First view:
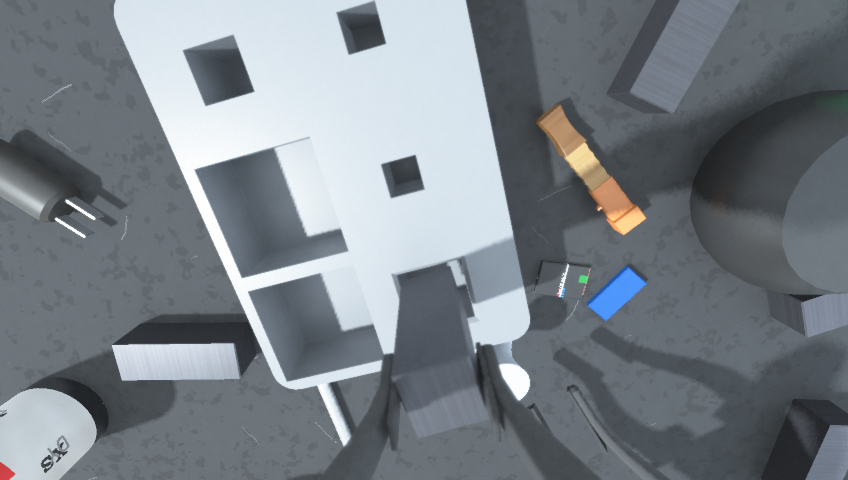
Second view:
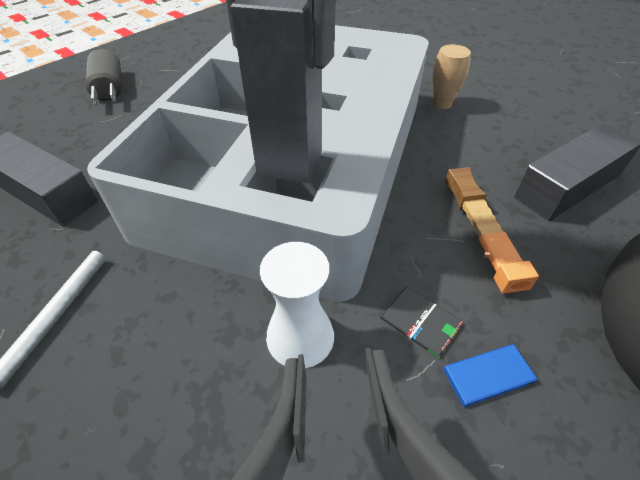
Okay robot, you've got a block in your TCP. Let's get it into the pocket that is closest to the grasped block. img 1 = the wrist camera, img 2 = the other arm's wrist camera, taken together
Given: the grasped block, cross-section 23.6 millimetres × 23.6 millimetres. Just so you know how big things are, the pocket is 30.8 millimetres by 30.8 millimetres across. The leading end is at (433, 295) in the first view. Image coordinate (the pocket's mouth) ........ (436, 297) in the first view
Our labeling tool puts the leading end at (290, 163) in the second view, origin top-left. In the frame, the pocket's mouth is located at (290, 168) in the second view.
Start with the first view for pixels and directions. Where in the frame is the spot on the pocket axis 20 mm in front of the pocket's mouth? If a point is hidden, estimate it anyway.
(438, 319)
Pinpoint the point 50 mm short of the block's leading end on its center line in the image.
(438, 359)
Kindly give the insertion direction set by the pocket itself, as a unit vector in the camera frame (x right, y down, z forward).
[0.00, -0.30, 0.95]
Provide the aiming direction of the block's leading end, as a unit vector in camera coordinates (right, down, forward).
[0.00, -0.30, 0.95]
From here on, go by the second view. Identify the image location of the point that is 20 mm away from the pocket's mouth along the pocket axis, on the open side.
(288, 130)
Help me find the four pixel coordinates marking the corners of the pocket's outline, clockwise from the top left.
(272, 142), (333, 154), (312, 198), (245, 183)
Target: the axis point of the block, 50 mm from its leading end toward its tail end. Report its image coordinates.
(282, 53)
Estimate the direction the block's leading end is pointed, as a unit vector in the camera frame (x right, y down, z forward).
[0.02, 0.66, 0.75]
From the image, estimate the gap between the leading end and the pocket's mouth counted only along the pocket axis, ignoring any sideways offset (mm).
1.0 mm
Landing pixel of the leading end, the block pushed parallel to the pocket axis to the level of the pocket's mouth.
(290, 165)
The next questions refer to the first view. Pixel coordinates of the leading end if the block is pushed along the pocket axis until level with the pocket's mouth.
(433, 294)
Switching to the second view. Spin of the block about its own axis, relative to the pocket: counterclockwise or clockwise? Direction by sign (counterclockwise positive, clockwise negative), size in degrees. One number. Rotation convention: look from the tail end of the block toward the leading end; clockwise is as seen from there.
4
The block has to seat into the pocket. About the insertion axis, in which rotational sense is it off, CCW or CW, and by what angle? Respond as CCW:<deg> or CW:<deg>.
CCW:4
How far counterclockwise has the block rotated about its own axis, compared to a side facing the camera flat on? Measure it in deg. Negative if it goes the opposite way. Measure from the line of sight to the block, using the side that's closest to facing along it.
-19
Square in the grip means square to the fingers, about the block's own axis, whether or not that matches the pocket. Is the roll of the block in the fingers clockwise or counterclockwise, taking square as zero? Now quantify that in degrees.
Counterclockwise, 13°
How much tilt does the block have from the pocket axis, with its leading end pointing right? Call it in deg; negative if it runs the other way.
0
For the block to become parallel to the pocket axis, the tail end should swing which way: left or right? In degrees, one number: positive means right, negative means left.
0
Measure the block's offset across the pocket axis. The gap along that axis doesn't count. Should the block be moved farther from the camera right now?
No
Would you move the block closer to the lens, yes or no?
Yes
